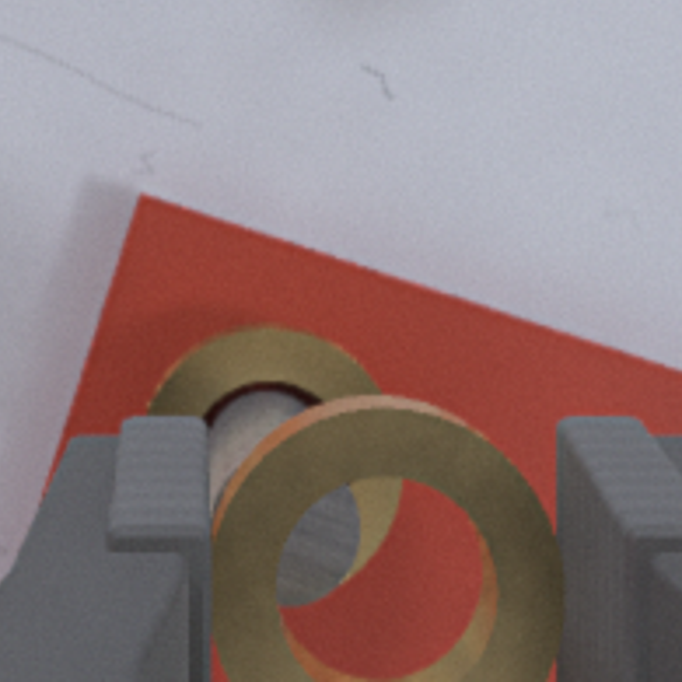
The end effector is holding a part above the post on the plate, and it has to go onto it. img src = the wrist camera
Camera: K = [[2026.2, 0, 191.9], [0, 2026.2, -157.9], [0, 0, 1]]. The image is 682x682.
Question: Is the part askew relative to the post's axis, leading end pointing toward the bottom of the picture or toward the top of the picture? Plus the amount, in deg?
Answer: Up, 0.1 degrees
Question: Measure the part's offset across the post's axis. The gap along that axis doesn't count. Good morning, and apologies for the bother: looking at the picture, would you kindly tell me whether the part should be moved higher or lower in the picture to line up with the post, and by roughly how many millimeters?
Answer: Higher, by 1.2 mm
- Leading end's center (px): [376, 569]
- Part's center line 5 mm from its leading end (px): [383, 583]
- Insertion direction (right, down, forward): [0.00, 0.15, 0.99]
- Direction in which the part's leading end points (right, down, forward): [0.00, 0.15, 0.99]
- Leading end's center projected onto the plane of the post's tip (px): [366, 545]
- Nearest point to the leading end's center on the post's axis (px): [291, 551]
